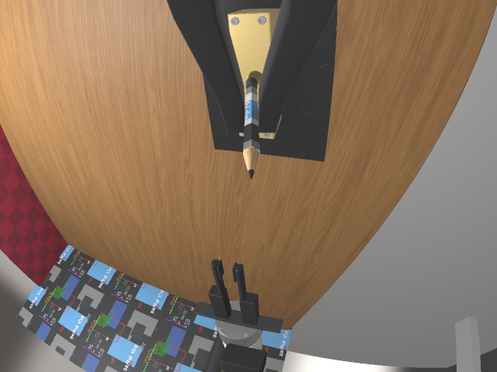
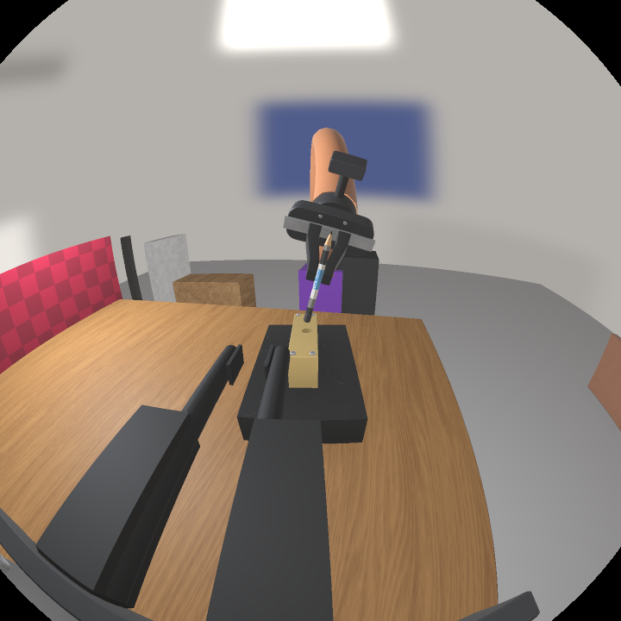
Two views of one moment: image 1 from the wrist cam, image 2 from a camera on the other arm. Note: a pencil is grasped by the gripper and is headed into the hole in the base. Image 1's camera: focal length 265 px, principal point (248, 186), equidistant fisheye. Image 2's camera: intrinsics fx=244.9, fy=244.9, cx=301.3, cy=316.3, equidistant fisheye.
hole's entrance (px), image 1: (255, 77)
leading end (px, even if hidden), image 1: (251, 82)
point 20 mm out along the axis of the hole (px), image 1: (248, 87)
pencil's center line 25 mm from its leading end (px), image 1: (251, 95)
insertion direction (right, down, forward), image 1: [0.27, -0.66, 0.70]
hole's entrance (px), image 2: (306, 330)
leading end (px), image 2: (306, 321)
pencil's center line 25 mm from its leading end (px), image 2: (312, 301)
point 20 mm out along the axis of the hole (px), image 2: (306, 314)
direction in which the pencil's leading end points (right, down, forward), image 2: [-0.24, 0.88, 0.41]
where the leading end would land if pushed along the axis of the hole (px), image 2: (306, 330)
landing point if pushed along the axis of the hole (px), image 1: (255, 76)
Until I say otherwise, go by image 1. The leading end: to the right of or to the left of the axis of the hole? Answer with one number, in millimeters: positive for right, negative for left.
0
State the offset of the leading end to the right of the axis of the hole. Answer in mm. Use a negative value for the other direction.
0
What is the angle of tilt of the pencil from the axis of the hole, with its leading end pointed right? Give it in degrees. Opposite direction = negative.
-15.1
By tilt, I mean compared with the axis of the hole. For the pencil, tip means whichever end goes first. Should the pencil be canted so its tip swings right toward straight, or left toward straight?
Right
